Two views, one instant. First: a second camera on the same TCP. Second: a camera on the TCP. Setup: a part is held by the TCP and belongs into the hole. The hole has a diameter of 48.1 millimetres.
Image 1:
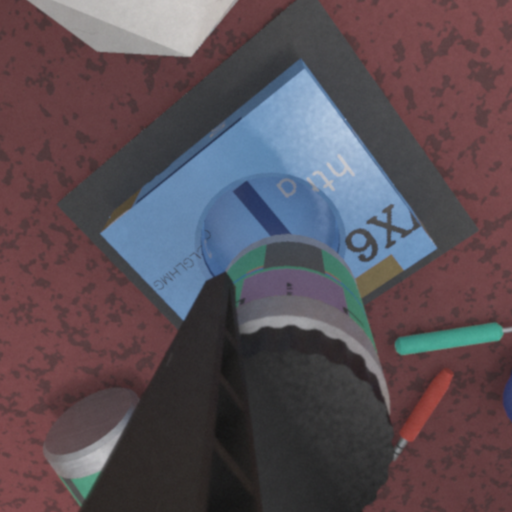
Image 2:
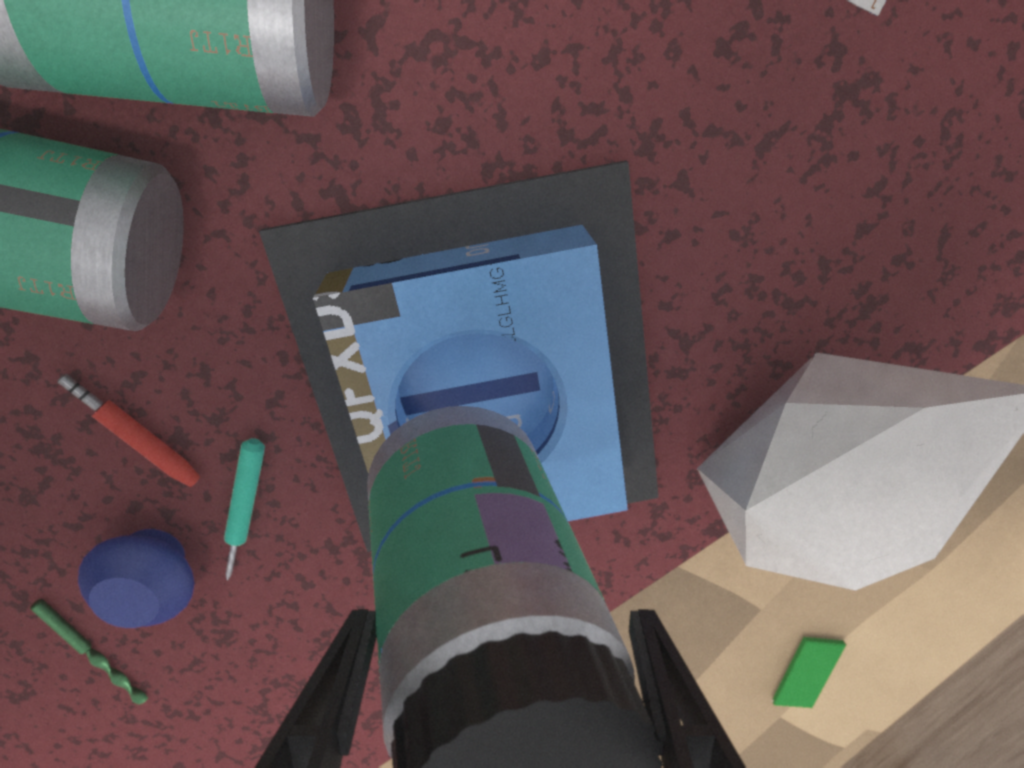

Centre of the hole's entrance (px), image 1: [270, 246]
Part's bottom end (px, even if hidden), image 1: [287, 300]
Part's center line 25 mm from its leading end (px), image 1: [287, 331]
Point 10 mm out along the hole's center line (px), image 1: [270, 258]
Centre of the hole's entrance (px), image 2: [478, 413]
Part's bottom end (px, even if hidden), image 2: [453, 476]
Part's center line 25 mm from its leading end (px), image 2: [470, 541]
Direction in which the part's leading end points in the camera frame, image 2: [-0.22, -0.46, 0.86]
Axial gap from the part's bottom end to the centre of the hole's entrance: 29 mm
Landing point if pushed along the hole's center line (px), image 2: [453, 419]
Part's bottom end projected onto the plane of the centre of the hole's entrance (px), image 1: [284, 260]

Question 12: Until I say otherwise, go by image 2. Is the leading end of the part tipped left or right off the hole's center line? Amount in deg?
8.2° left

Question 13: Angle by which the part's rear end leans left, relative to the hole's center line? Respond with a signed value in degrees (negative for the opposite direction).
-8.2

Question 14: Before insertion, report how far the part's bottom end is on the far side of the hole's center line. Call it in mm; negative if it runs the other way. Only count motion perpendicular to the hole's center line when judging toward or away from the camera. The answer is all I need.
2

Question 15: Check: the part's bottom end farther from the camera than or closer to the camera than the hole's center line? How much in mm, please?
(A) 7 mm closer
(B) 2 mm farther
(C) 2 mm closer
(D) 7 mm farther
B

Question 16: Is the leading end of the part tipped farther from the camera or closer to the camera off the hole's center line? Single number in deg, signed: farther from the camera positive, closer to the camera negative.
-1.8

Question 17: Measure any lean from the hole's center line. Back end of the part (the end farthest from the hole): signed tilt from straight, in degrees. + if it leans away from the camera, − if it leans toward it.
1.8°

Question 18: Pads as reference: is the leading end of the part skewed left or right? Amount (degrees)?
12.7° left

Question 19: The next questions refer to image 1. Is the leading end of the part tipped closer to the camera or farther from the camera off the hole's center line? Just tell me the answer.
Farther

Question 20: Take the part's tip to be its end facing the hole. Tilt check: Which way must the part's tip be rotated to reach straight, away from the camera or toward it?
The tip must be rotated 8.2° toward the camera.
